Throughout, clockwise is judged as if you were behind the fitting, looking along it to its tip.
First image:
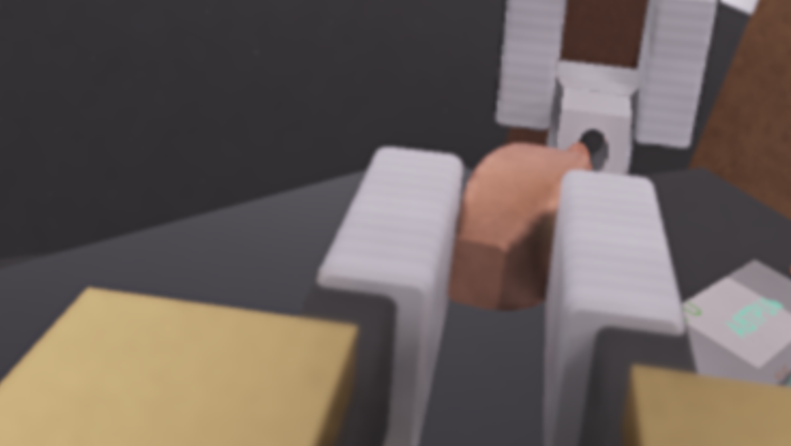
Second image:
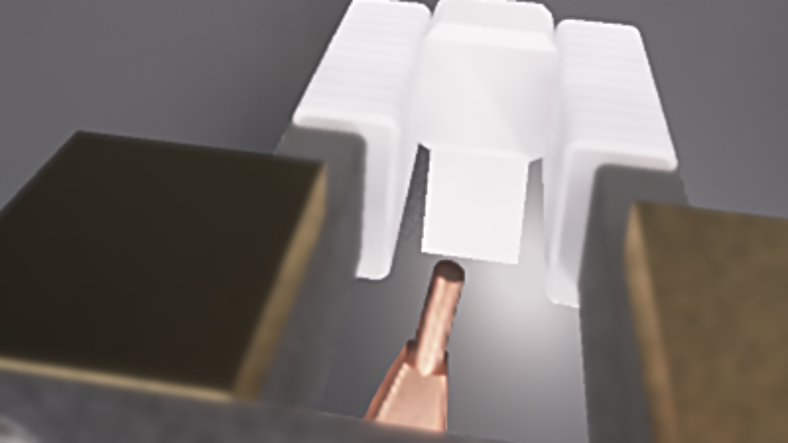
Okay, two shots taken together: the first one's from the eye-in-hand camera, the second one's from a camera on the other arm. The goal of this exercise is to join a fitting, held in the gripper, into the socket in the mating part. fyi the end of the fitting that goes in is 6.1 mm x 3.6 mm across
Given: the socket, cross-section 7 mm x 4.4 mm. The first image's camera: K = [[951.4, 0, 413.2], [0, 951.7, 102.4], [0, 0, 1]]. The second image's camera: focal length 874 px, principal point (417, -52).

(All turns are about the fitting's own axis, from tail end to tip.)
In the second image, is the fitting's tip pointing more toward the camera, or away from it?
toward
